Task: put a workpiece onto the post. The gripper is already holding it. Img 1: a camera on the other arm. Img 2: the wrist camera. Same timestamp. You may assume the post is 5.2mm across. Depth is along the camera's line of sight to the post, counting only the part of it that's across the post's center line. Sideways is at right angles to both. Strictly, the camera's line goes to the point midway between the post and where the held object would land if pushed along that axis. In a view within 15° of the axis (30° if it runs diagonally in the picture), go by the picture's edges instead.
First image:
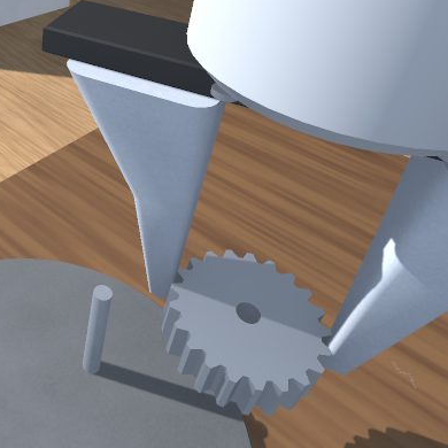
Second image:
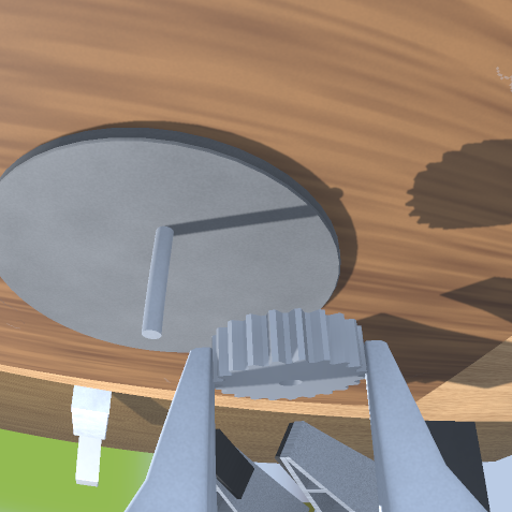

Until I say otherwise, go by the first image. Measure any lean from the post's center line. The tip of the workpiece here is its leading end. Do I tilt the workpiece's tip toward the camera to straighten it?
Yes.
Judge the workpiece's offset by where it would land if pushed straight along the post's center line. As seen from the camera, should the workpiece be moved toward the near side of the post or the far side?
far
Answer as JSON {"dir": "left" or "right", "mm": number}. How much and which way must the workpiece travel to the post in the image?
{"dir": "left", "mm": 34.8}
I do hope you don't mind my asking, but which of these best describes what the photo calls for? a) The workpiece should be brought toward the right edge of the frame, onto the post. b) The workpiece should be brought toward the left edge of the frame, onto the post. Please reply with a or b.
b
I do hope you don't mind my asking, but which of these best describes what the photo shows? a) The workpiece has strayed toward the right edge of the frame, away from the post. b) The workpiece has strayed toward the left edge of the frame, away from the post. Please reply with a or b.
a
